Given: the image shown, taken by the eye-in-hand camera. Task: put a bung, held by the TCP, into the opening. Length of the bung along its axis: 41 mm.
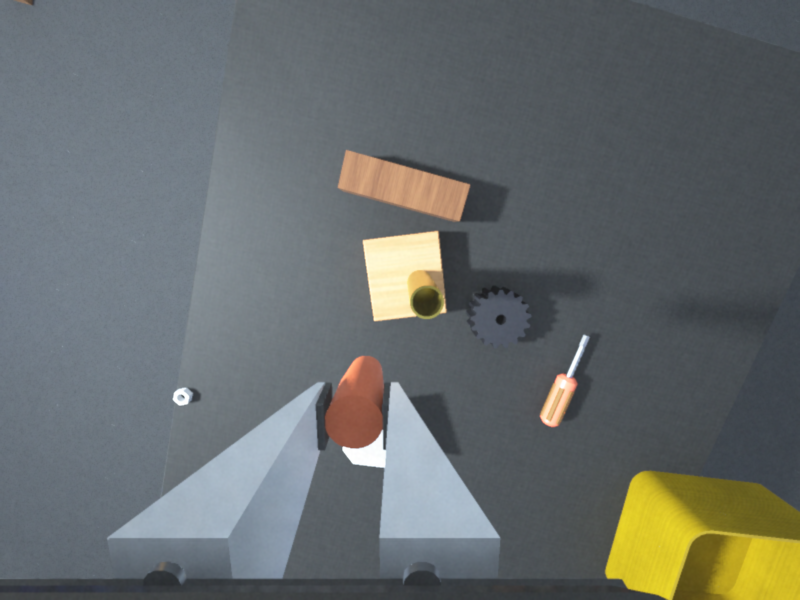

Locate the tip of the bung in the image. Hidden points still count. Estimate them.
[366, 370]

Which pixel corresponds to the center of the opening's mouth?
[427, 302]

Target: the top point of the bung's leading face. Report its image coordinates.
[366, 355]

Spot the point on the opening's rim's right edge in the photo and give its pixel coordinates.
[441, 302]

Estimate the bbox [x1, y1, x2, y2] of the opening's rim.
[412, 287, 441, 316]

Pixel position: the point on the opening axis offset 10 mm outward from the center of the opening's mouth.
[428, 305]

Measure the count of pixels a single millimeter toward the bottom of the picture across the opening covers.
1.6

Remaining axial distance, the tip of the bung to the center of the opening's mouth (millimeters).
Can't tell exactly from nearly end-on: probably 61 to 83 mm. A side view would settle it.

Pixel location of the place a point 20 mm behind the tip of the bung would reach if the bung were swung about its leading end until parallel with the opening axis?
[361, 391]

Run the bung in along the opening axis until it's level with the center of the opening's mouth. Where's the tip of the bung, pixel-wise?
[376, 327]

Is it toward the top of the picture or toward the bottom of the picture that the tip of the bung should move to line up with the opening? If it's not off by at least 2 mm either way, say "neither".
Up

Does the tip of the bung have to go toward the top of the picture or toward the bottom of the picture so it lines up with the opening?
Up
